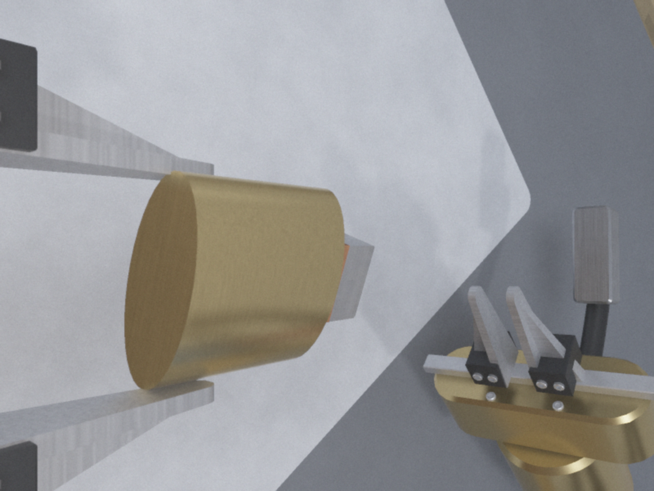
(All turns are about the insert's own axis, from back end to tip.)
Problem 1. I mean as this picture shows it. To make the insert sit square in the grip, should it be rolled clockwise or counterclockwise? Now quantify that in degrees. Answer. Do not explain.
counterclockwise, 19.4°

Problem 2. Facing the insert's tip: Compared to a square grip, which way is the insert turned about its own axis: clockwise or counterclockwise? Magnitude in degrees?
counterclockwise, 19.4°

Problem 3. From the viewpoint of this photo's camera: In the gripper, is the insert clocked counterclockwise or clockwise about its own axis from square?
clockwise

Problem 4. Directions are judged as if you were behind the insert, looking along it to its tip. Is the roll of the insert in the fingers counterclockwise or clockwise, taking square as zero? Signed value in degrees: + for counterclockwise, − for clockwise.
-19.4
